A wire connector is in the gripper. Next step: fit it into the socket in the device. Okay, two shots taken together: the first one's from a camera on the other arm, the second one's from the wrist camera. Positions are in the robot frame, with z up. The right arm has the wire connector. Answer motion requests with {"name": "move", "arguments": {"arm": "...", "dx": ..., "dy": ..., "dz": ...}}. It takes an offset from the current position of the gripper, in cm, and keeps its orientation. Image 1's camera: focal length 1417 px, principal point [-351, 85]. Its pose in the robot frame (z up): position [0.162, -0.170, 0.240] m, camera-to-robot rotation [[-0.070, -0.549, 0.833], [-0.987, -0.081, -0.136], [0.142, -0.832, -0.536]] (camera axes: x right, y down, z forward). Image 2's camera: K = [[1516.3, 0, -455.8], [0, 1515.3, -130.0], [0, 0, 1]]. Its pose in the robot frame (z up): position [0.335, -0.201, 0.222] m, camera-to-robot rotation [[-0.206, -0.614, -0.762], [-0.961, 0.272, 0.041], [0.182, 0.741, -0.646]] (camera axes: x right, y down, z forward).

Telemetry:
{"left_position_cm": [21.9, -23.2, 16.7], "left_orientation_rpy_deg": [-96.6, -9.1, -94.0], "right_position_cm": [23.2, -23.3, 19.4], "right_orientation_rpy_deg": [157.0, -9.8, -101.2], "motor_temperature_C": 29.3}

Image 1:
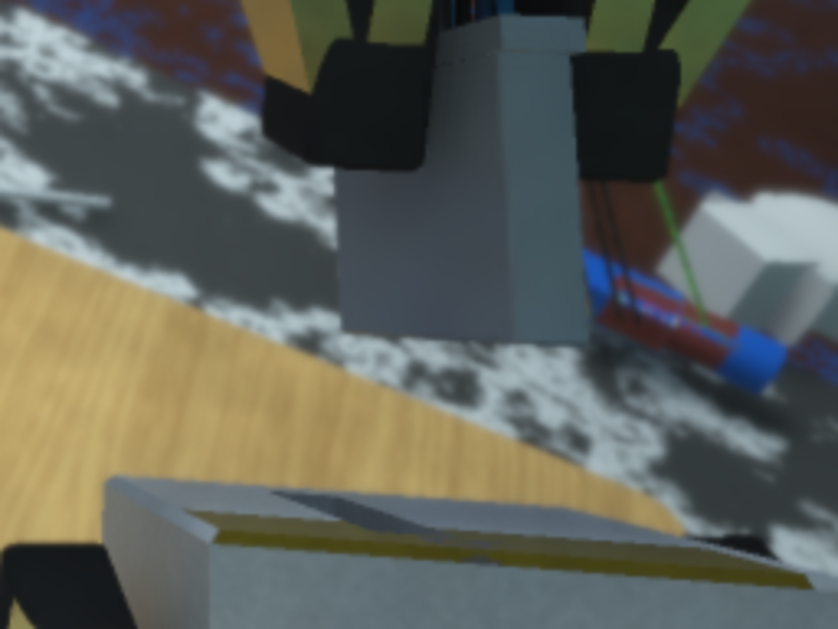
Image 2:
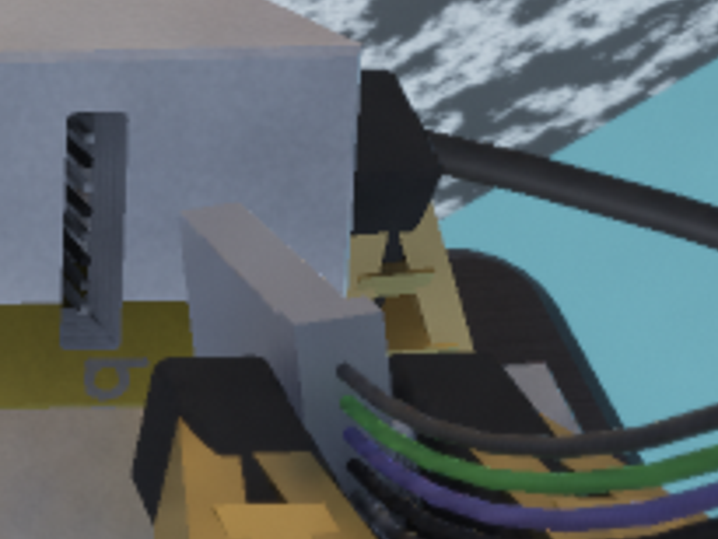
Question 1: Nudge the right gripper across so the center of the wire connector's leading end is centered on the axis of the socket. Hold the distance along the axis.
{"name": "move", "arguments": {"arm": "right", "dx": 0.3, "dy": 0.4, "dz": -0.3}}
